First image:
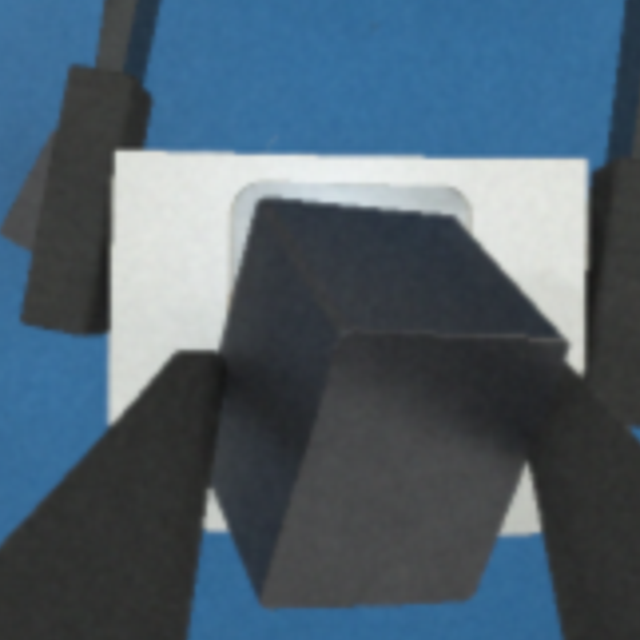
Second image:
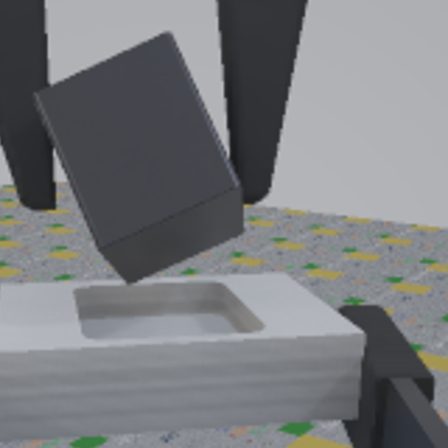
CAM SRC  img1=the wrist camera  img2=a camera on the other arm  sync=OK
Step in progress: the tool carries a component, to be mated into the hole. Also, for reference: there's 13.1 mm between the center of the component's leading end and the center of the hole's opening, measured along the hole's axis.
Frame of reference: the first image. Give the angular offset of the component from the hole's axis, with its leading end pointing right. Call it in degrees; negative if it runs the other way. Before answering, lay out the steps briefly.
Leading end at (324, 336)
30 mm back along its center line: (413, 479)
If it were straight, that would be at (322, 363)
The difference has a component of 91.9 px right
At about 9.65 px/mm, that's 91.9 / 9.65 = 9.5 mm
Its back end leans asin(9.5 / 30) = 18° that way, so its leading end points left
Final answer: -18
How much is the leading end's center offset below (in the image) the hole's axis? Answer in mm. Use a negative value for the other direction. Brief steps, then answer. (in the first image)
Leading end at (324, 336), hole at (349, 341)
Gap along the axis ≈ 13.1 mm
Pushed straight in, it lands at (325, 327)
Its miss has a component of 13.5 px up in the image
Scale that way ≈ 7.37 px/mm
Offset = 13.5 / 7.37 = 1.8 mm
Final answer: -1.8
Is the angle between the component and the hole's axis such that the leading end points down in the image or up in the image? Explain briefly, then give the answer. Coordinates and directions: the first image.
Leading end at (324, 336)
30 mm back along its center line: (413, 479)
If it were straight, that would be at (322, 363)
The difference has a component of 124.1 px down in the image
At about 9.37 px/mm, that's 124.1 / 9.37 = 13.2 mm
Its back end leans asin(13.2 / 30) = 26° that way, so its leading end points up in the image
Final answer: up
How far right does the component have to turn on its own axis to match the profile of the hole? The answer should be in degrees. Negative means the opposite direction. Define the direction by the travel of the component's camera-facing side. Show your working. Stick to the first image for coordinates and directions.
Across its leading end, its midline runs from (222, 329) to (420, 341)
Matched to the hole, that would run from (220, 345) to (424, 326)
So it's rolled about 9° right
Final answer: -9
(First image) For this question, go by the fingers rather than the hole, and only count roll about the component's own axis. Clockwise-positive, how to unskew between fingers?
-14°
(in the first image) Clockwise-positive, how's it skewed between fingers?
+14°
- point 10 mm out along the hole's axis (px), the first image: (349, 348)
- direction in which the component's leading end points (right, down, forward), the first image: [-0.32, -0.30, 0.90]
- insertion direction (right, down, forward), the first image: [-0.01, 0.16, 0.99]
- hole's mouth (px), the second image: (161, 307)
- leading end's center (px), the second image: (178, 241)
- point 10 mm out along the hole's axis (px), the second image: (160, 256)
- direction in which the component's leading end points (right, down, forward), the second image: [0.40, 0.91, -0.11]
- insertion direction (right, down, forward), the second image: [0.01, 0.95, 0.30]
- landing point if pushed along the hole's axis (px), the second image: (179, 308)
